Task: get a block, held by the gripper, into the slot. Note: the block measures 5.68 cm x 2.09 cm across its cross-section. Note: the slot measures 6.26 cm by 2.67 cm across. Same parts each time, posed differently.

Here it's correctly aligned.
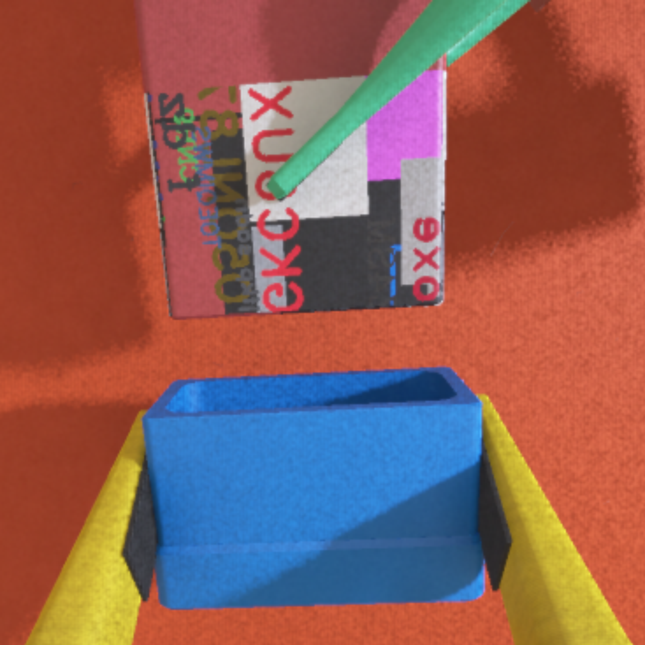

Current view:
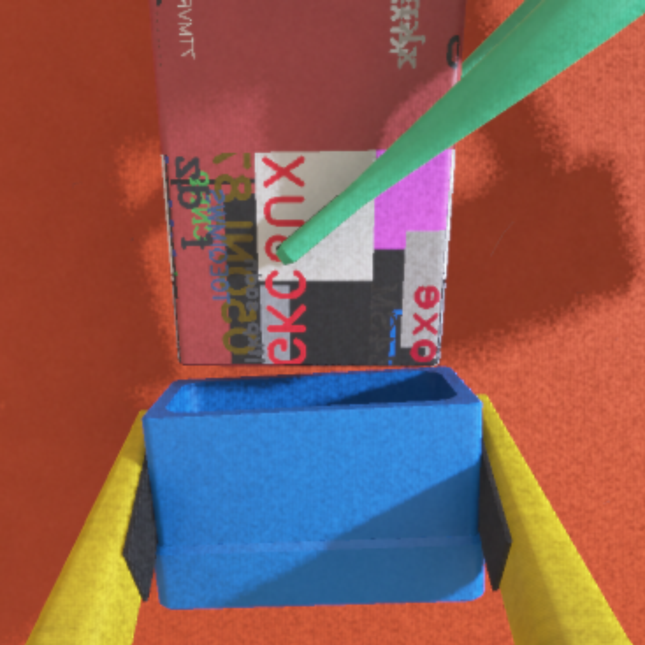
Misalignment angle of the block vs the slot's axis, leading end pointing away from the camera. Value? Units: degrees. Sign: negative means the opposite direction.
5
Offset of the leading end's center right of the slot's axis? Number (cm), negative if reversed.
0.01
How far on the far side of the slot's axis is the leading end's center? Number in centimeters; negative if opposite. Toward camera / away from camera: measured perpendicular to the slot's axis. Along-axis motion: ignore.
0.35
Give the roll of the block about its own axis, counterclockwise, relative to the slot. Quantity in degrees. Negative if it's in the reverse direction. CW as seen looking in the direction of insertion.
-1
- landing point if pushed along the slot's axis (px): x=310, y=386

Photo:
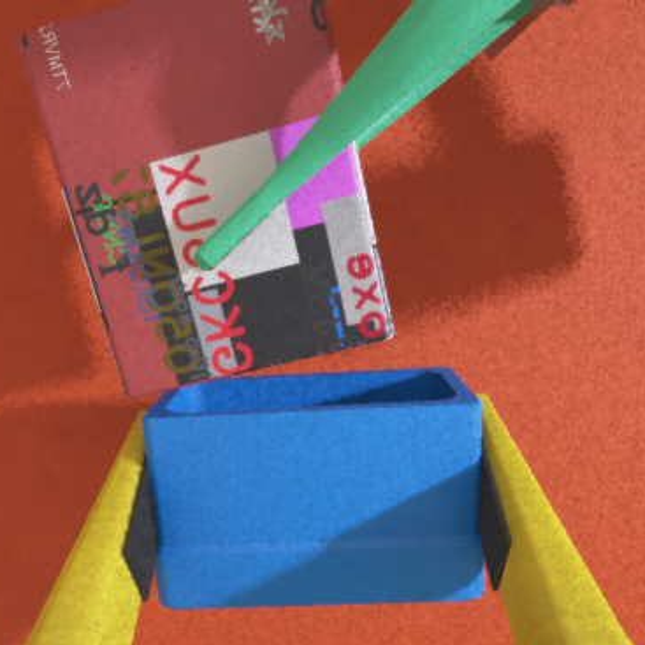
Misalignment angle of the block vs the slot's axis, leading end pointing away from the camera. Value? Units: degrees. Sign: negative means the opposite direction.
-4
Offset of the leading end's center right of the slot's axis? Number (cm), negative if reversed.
-1.02
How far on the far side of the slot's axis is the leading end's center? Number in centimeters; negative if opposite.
-0.51
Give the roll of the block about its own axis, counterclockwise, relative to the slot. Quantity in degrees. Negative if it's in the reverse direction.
-1
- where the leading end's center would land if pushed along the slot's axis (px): x=264, y=398

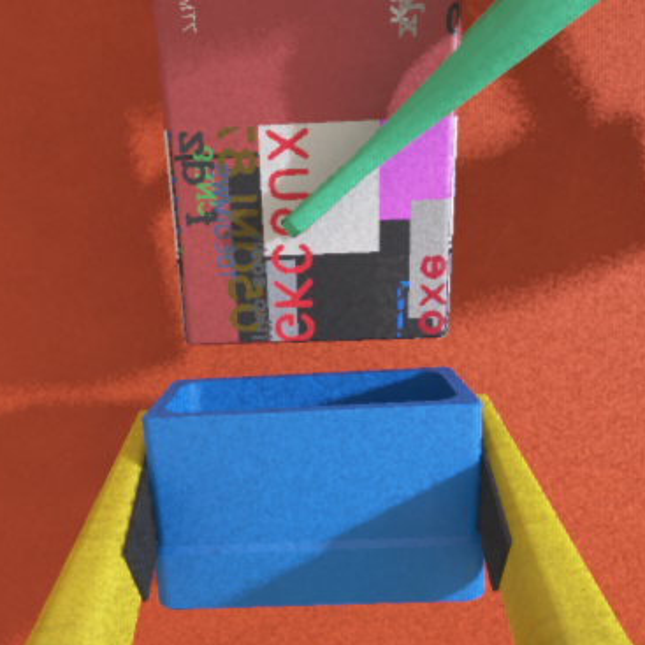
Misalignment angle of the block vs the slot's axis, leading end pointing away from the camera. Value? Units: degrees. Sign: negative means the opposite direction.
3
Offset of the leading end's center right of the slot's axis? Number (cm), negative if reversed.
0.18
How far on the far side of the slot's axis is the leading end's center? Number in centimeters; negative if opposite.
0.43
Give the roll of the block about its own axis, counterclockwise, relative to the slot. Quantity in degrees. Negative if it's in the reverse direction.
0
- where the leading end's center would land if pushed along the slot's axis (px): x=317, y=384

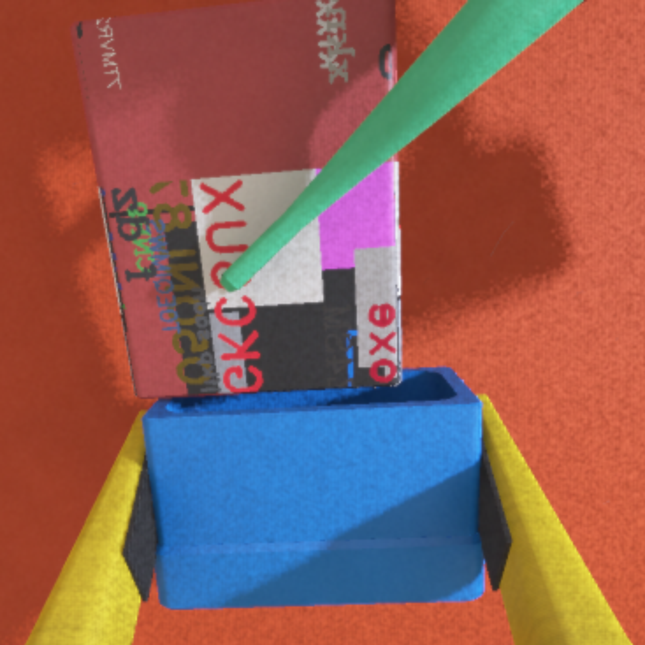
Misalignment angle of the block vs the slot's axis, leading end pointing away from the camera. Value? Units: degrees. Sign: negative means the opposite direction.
4
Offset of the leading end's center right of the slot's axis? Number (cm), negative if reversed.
-0.88
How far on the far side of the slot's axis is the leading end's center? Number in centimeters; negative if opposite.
-0.22
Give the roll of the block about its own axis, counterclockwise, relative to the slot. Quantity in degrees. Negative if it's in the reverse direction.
-2
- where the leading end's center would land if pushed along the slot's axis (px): x=271, y=394

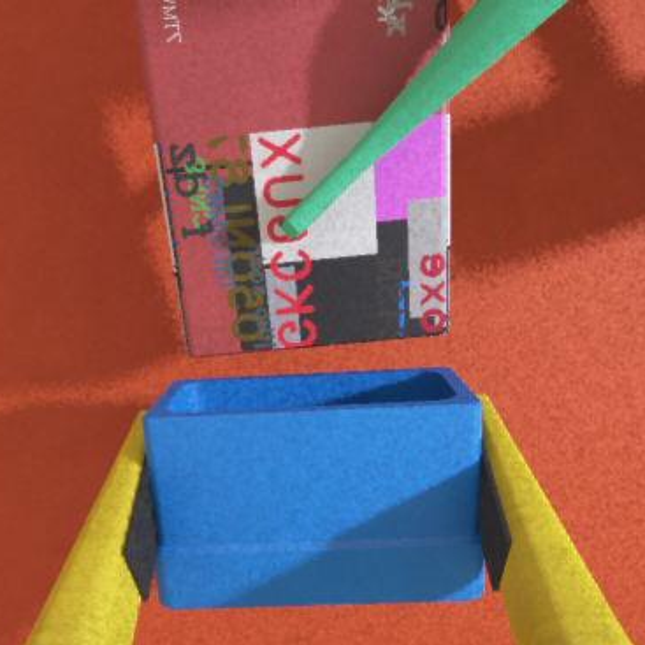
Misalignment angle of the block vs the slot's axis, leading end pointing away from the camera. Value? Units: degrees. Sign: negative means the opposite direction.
5
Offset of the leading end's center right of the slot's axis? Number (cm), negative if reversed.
0.19
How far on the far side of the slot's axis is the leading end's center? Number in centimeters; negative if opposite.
0.38
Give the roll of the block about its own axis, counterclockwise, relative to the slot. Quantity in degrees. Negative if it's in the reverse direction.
3
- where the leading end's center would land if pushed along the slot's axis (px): x=317, y=385

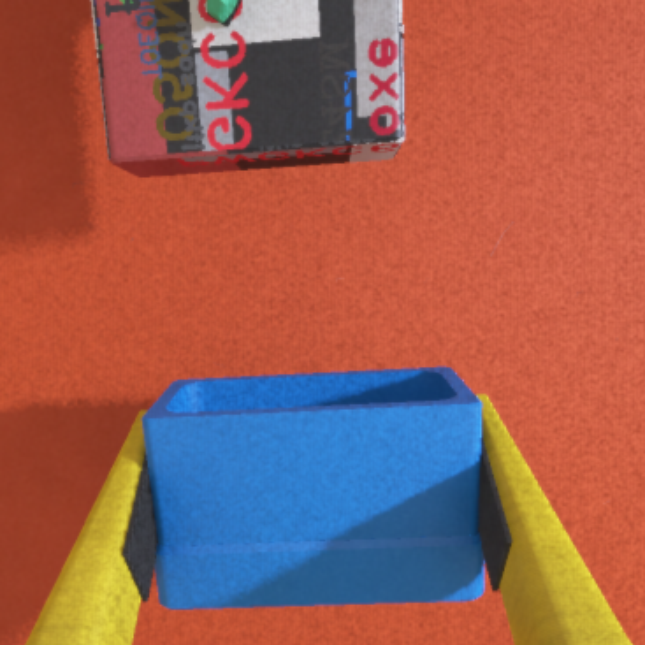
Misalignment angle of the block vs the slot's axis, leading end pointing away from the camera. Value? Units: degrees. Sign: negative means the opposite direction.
-5
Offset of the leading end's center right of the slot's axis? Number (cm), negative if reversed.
-0.79
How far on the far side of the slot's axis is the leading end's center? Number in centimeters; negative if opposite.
-0.19
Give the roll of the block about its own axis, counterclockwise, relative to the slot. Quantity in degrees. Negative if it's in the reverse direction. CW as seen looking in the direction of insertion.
-1
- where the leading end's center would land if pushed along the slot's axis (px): x=275, y=394

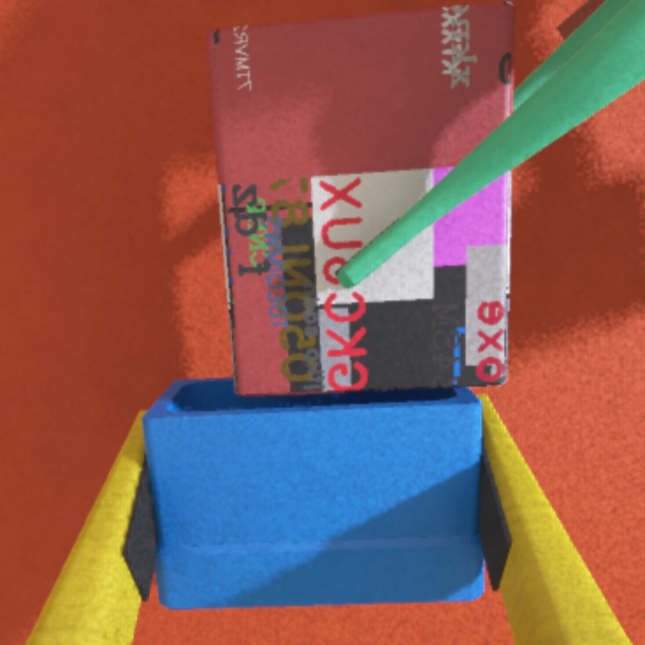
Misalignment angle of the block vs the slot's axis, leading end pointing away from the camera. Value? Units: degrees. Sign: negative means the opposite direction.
-3
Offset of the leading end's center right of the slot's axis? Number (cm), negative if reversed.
1.28
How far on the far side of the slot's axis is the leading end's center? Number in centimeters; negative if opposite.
-0.17
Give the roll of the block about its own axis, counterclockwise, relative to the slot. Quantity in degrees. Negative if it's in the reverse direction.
-2
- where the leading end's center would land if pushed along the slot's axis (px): x=366, y=389
